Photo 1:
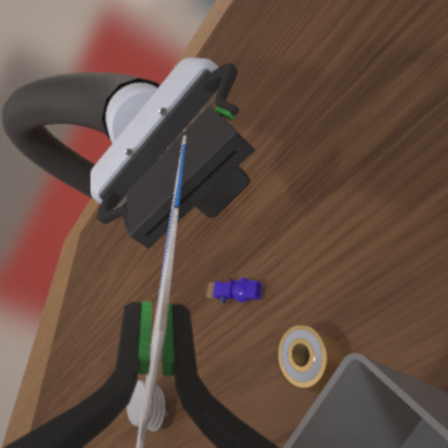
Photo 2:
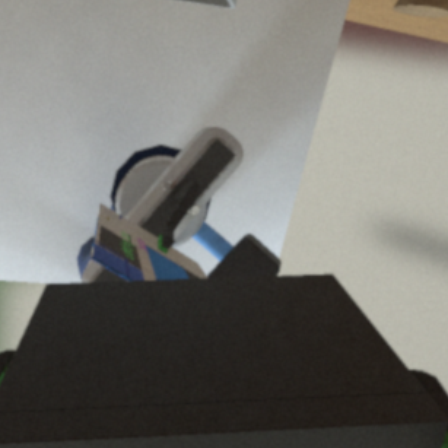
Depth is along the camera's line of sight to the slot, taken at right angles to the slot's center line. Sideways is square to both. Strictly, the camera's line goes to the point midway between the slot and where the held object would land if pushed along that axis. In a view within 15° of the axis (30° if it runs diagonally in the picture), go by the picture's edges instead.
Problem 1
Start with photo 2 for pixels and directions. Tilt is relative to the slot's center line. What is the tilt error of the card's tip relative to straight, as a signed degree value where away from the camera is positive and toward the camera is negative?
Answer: -11°

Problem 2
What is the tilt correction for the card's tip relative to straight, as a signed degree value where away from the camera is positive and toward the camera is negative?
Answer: +11°

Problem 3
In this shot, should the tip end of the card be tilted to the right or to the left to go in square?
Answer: It should be tilted to the left.

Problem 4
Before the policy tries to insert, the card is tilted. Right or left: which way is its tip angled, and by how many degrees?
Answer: Right, 7 degrees

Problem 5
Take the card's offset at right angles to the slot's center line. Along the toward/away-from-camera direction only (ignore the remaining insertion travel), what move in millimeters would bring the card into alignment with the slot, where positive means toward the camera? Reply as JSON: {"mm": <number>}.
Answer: {"mm": 8.1}

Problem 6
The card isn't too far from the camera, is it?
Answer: Yes, it is.

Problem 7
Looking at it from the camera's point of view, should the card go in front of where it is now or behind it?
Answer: front

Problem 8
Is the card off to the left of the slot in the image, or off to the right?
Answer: It's off to the left.

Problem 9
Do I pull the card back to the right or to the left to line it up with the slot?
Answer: right

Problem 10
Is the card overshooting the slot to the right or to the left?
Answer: left
